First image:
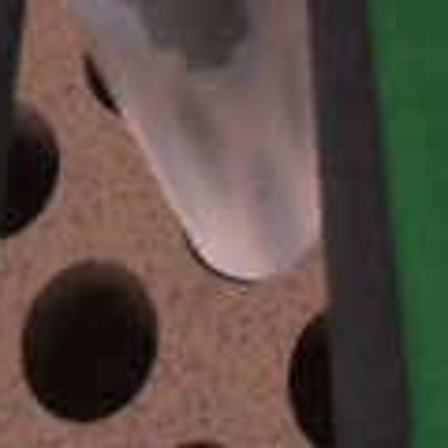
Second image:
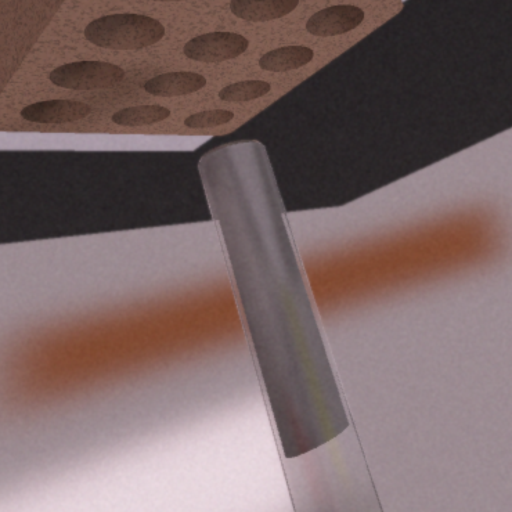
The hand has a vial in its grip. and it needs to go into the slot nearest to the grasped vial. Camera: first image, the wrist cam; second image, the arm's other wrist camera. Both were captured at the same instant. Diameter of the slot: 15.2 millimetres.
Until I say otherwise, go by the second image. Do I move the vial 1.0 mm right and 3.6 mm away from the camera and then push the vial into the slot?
Not yet. Tilt the vial's back end 6 degrees left and 2 degrees away from the camera, pivoting on its leading end. Then make that move, and push it straight in.
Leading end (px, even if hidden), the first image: (254, 196)
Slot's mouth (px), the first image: (244, 207)
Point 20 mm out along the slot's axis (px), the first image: (253, 172)
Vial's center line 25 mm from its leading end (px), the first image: (238, 141)
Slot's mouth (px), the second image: (216, 47)
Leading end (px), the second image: (231, 152)
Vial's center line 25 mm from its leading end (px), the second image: (263, 261)
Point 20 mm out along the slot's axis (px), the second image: (230, 122)
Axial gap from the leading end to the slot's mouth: 28.6 mm
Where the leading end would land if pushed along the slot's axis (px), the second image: (210, 40)
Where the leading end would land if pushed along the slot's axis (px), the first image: (241, 244)
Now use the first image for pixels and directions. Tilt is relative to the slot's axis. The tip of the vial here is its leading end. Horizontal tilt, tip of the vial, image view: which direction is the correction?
Left
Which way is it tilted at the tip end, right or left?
right
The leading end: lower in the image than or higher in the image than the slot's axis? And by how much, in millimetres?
3.8 mm lower
